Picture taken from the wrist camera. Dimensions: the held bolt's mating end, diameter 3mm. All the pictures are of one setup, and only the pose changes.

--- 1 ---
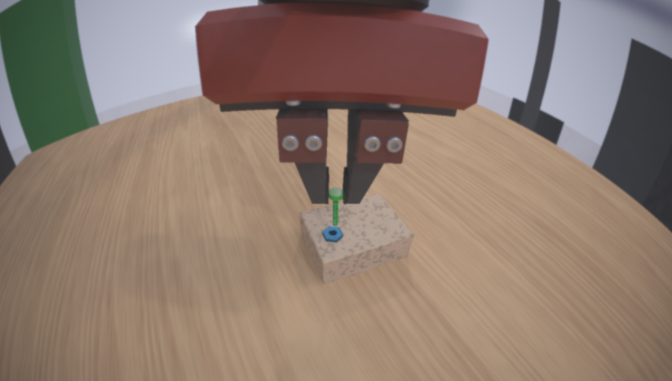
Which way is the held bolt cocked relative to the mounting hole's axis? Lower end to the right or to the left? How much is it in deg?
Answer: Right, 1°

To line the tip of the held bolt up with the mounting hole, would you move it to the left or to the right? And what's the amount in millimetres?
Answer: Left, 1 mm

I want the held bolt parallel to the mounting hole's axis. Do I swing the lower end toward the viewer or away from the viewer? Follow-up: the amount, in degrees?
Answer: Toward, 1°
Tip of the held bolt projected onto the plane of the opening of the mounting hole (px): [335, 231]

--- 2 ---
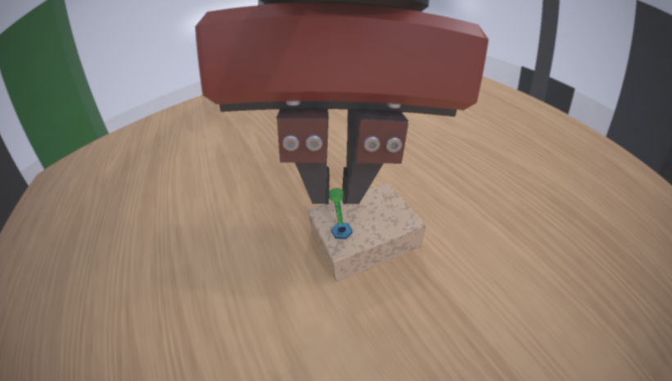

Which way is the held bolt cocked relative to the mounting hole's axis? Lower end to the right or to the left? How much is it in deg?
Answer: Right, 3°

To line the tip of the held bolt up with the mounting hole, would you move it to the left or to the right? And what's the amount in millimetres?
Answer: 0 mm

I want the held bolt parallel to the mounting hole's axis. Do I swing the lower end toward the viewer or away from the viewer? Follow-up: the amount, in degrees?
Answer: 0°
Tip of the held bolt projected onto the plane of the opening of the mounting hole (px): [341, 224]

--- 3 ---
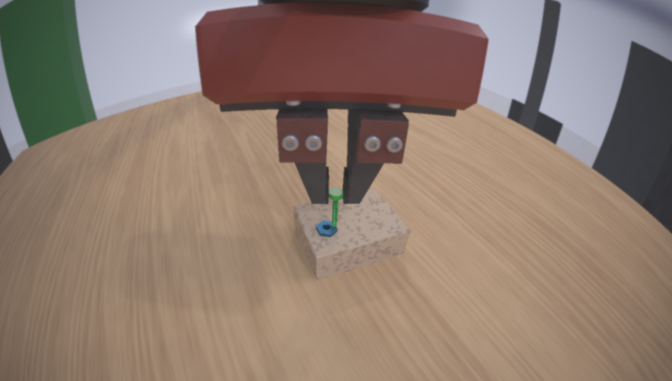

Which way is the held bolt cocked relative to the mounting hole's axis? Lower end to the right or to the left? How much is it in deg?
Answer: 0°

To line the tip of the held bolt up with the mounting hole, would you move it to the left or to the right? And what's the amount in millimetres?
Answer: Left, 4 mm

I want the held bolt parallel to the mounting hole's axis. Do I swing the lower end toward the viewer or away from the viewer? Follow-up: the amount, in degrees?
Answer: Away, 1°
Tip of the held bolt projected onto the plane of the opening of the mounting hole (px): [334, 225]

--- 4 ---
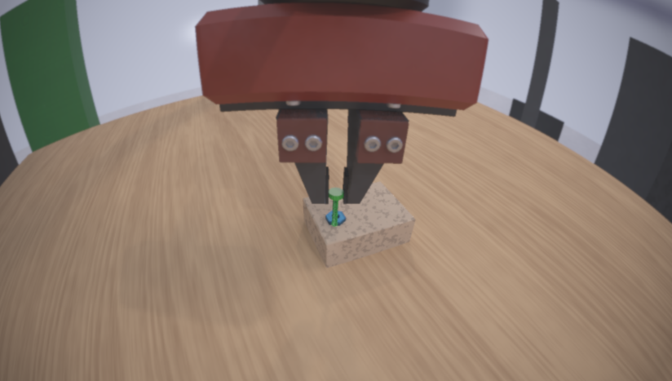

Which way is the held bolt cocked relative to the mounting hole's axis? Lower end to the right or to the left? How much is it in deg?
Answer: Left, 1°

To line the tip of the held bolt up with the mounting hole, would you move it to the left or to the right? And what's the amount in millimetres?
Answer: Right, 1 mm

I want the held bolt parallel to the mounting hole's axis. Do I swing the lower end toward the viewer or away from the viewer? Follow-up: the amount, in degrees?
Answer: 0°
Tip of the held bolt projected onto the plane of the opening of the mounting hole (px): [334, 225]

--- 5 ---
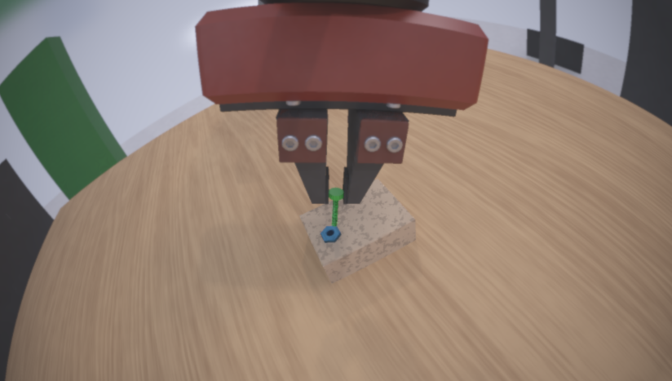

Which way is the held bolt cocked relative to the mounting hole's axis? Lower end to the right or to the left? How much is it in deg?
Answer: Left, 17°

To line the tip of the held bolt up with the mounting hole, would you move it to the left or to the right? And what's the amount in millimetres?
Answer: Left, 4 mm

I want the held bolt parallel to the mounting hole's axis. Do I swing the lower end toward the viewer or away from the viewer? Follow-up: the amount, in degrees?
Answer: Away, 2°
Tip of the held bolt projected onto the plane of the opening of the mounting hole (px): [336, 230]

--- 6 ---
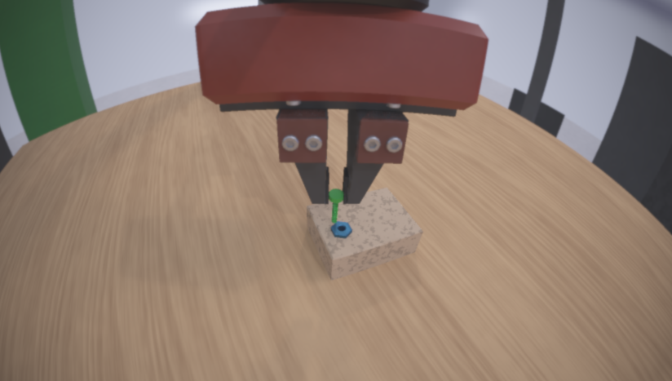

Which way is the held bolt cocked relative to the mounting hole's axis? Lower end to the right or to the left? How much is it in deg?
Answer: Left, 1°

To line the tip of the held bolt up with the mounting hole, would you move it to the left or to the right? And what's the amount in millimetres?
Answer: Right, 4 mm

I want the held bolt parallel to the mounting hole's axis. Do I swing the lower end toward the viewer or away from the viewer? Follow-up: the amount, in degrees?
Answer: Toward, 7°
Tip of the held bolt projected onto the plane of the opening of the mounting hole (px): [334, 222]

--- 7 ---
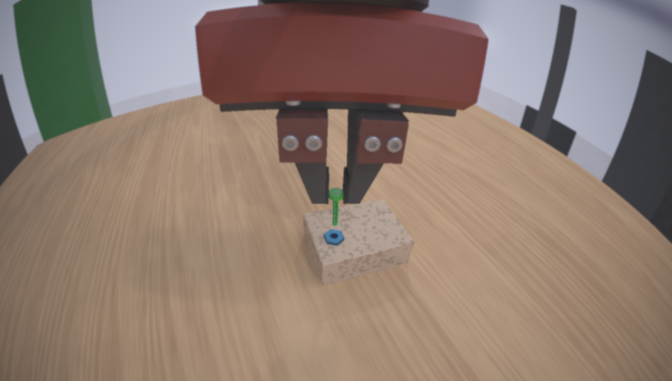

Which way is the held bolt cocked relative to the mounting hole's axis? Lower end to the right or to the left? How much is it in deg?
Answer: Right, 1°

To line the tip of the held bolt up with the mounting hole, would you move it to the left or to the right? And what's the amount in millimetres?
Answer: 0 mm

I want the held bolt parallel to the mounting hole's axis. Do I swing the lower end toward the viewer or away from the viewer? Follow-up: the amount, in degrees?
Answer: Toward, 2°
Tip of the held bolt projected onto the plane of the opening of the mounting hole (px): [334, 235]

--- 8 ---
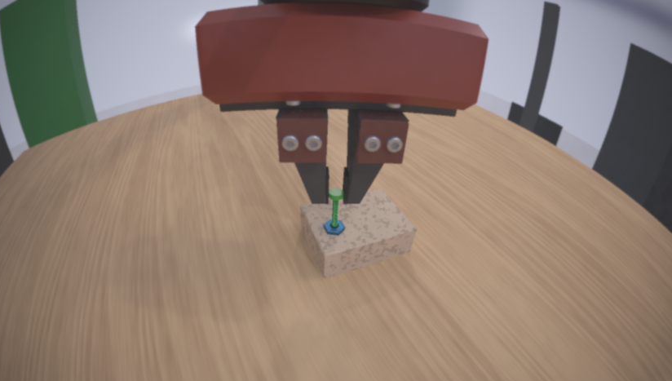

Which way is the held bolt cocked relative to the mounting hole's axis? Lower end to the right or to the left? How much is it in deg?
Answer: 0°

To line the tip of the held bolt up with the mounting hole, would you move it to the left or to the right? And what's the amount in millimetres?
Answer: 0 mm

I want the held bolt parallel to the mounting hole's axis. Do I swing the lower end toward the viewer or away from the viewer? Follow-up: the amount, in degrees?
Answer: 0°
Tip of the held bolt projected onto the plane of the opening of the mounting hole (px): [334, 225]
